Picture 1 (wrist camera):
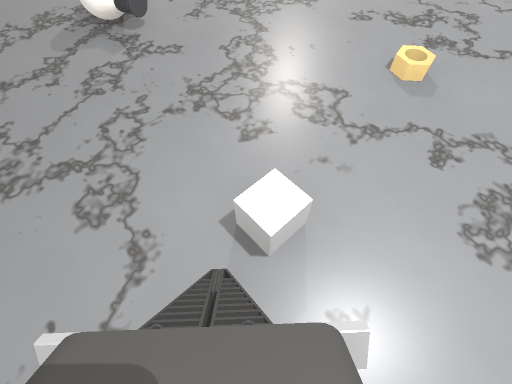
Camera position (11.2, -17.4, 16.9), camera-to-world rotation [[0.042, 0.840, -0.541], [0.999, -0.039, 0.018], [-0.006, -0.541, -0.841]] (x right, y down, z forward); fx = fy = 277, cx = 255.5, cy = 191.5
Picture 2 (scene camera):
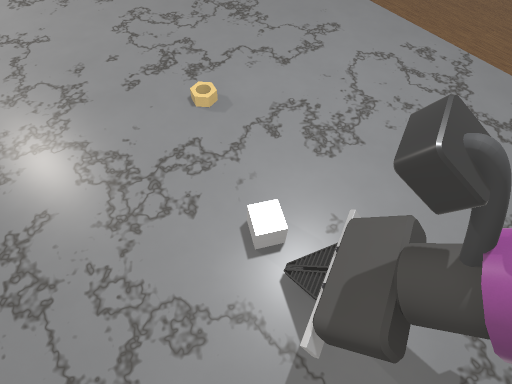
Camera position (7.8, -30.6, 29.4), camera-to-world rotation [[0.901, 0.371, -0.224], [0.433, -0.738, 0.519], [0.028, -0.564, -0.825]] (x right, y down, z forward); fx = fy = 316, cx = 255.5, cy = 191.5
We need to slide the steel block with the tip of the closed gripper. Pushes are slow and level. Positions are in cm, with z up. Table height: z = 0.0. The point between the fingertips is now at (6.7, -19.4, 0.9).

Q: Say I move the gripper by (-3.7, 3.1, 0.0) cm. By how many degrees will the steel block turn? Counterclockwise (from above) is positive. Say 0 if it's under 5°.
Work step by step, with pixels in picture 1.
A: The push goes from (219, 278) to (268, 219).
In picture 1, it goes mostly up.
The center of mass is at (272, 212). Projected to the push's height, it's at (271, 216).
The push's line passes through the center of mass.
Pushing up, through the center of mass, slides it with almost no turn.
Answer: 0

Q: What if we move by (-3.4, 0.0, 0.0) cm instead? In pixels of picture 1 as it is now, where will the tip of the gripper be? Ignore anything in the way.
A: (221, 225)
